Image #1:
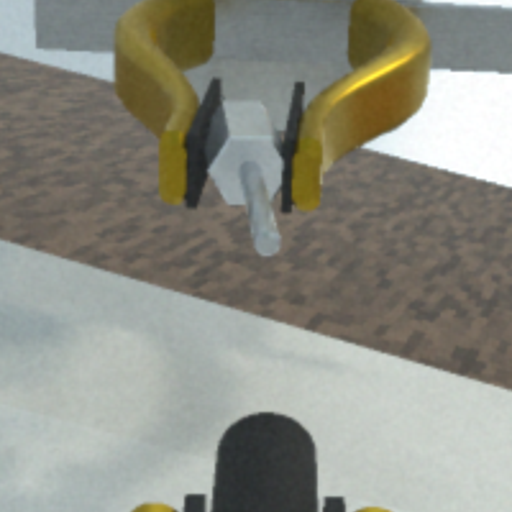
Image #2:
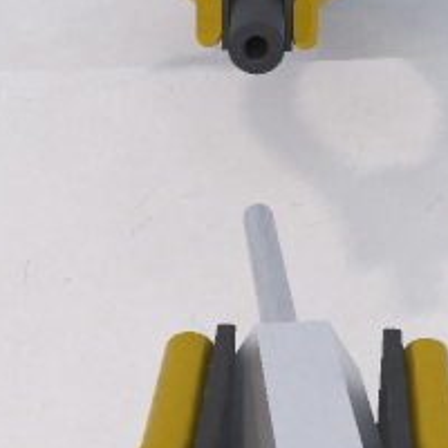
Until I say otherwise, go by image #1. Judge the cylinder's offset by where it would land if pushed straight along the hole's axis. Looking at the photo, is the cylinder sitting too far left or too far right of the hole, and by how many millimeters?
Too far left, 0.9 mm

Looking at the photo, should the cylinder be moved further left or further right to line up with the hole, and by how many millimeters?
Further right, 0.9 mm

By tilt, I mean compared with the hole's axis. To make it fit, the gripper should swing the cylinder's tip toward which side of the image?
Left

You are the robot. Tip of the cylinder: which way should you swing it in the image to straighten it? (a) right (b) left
b

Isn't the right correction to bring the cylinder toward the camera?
Yes

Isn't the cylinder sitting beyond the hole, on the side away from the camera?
Yes
